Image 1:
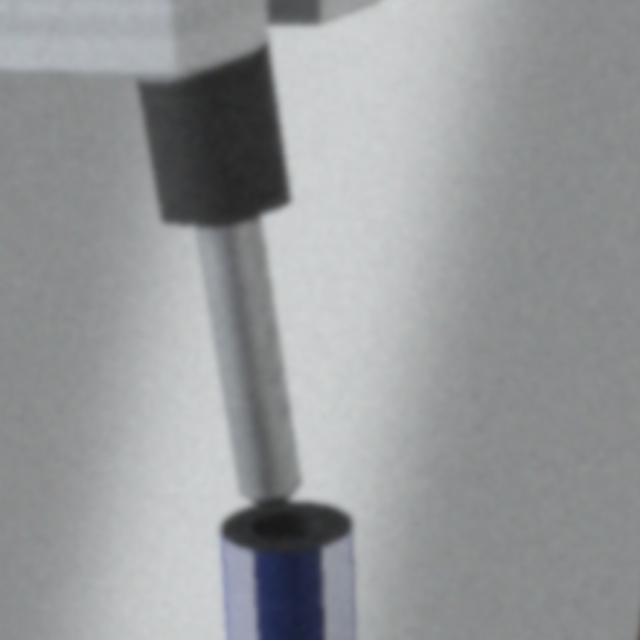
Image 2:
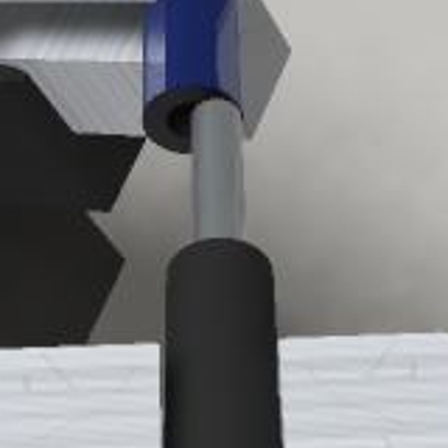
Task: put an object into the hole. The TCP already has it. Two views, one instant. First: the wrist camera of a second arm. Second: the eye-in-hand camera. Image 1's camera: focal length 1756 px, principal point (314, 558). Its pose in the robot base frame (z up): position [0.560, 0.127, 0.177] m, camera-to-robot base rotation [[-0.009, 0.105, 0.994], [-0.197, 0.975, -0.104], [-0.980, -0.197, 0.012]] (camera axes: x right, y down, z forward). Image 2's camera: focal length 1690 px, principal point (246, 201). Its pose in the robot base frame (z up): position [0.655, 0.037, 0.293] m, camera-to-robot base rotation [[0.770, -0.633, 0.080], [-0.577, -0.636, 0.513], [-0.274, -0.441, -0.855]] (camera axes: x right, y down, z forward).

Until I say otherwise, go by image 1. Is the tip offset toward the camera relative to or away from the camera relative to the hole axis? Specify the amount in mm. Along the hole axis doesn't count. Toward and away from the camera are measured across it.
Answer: away, 2.4 mm
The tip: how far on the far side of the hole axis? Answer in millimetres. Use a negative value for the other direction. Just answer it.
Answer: +2.4
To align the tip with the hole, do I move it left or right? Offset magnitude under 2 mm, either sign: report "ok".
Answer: ok
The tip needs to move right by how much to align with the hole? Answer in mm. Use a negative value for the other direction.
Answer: +0.8
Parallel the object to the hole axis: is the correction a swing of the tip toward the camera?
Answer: no
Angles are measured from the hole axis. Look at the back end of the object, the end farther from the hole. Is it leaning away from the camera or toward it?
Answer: Away
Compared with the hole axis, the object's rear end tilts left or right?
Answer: left
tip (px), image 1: (271, 496)
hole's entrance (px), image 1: (286, 526)
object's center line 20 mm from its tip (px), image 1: (221, 175)
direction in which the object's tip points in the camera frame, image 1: [0.14, 0.91, 0.38]
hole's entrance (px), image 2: (192, 120)
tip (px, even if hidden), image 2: (216, 113)
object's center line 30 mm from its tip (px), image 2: (222, 404)
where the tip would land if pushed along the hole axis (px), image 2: (215, 104)
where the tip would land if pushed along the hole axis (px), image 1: (272, 511)
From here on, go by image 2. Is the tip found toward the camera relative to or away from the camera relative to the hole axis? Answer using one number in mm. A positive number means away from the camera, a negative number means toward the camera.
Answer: -1.7
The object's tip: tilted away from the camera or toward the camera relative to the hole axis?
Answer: away
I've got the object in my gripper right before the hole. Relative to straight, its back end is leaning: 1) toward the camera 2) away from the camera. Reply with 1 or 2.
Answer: 1
